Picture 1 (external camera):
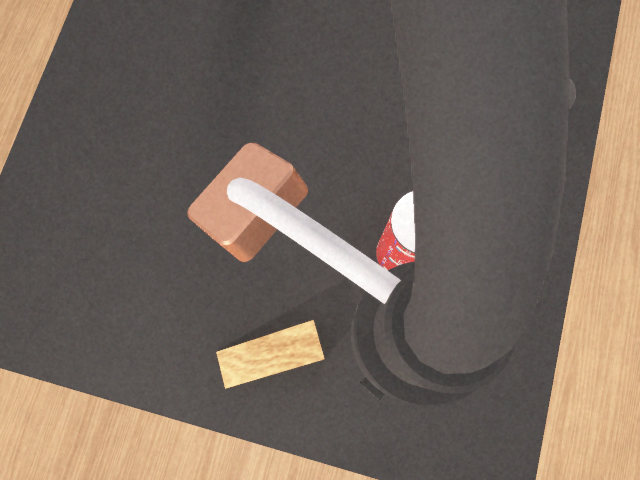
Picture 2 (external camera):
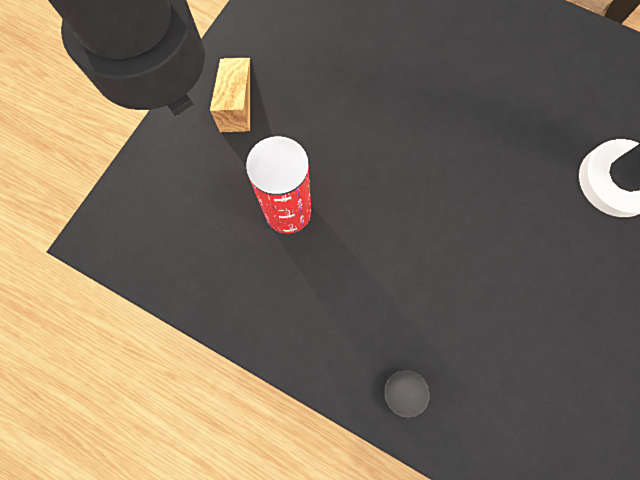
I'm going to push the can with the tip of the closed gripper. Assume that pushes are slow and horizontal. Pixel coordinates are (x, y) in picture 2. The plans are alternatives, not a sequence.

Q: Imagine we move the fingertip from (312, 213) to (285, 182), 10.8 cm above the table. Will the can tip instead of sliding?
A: Yes.

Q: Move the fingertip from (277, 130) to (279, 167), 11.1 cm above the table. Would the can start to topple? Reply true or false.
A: true
